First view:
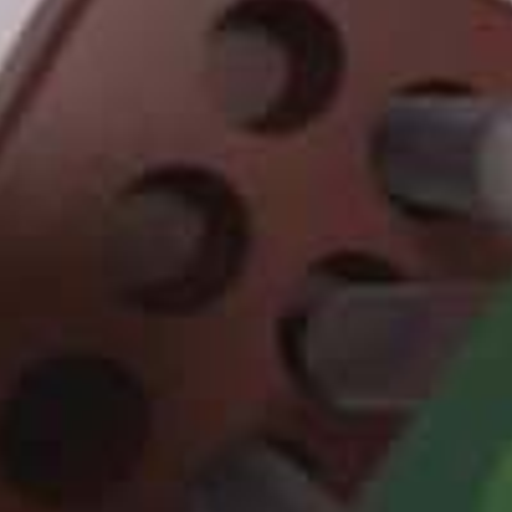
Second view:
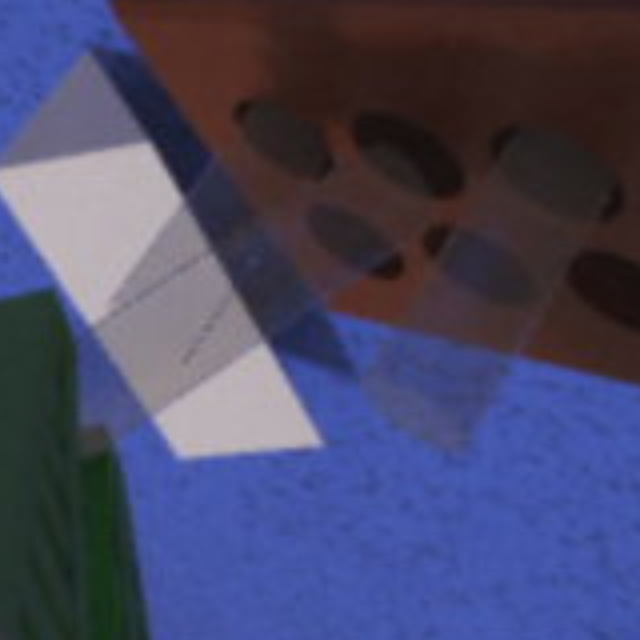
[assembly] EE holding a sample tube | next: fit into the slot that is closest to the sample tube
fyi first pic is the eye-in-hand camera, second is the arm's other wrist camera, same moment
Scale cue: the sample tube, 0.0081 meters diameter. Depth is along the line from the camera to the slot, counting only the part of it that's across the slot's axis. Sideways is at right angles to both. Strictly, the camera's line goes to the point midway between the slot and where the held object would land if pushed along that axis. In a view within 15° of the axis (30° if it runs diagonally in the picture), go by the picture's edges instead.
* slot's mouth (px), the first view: [347, 324]
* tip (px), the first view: [347, 346]
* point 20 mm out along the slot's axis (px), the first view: [426, 363]
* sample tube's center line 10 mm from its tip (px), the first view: [430, 346]
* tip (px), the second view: [403, 184]
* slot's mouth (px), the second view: [406, 156]
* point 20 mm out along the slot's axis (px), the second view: [283, 343]
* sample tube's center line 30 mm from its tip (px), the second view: [105, 381]
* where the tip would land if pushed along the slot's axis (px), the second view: [420, 158]
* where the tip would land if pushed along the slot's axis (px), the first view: [337, 341]
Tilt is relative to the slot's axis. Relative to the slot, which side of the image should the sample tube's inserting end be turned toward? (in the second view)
Left
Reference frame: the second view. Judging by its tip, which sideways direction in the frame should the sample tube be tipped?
Left
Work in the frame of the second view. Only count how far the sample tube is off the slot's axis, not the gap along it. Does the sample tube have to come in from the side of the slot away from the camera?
No
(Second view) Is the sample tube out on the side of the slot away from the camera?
No
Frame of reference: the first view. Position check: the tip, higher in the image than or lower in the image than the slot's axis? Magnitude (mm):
lower, 1.3 mm
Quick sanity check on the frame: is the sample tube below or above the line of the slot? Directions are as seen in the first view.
Below
